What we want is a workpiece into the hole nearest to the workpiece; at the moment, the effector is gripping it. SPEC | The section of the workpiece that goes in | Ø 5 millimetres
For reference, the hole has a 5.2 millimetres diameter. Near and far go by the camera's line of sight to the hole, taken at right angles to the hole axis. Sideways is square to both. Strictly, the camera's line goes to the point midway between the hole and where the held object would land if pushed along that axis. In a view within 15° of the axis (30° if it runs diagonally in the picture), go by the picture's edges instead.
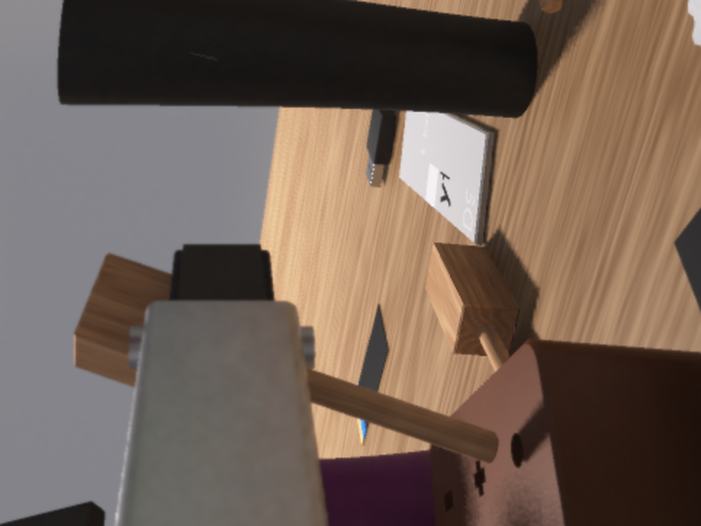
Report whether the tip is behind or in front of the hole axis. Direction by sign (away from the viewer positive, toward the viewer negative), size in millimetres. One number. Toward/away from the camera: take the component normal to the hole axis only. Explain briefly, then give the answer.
Tip at (493, 448), hole at (516, 450)
Gap along the axis ≈ 3.4 mm
Pushed straight in, it lands at (514, 450)
Its miss has a component of 2.6 px away from the viewer
Scale that way ≈ 2.3 px/mm
Offset = 2.6 / 2.3 = 1.1 mm
Answer: +1.1
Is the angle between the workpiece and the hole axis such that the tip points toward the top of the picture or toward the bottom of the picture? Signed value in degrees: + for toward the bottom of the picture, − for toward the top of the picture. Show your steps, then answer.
Tip at (493, 448)
50 mm back along its center line: (204, 348)
If it were straight, that would be at (189, 426)
The difference has a component of 78.9 px toward the top of the picture
At about 6.52 px/mm, that's 78.9 / 6.52 = 12.1 mm
Its tail end leans asin(12.1 / 50) = 14° that way, so its tip points toward the bottom of the picture
Answer: +14
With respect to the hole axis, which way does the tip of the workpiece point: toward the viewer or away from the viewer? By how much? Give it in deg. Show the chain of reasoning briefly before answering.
If it were straight, the workpiece would be seen about 70° from end-on
It's seen about 73° from end-on
Its tail end leans 73 - 70 = 3° away from the viewer, so its tip points toward the viewer
Answer: 3° toward
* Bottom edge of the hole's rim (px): (517, 468)
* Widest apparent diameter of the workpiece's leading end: 27 px
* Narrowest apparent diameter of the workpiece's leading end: 8 px
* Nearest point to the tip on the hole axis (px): (496, 448)
